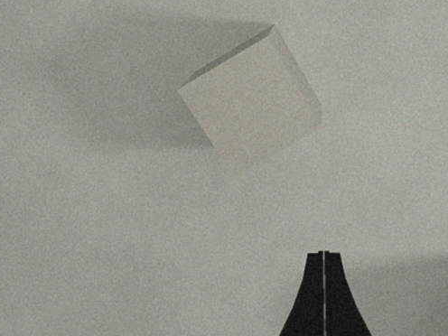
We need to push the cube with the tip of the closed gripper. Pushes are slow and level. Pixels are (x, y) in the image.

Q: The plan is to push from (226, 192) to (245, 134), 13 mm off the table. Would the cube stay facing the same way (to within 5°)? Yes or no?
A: Yes
